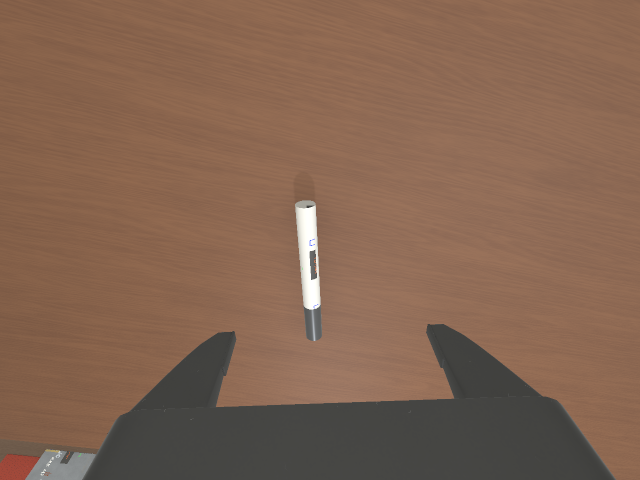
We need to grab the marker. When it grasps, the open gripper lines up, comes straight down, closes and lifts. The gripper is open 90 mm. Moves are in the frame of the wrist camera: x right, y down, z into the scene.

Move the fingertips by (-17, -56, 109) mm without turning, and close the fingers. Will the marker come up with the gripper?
Yes

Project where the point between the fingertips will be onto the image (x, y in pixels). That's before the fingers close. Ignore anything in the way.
(305, 224)

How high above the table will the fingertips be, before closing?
5 mm
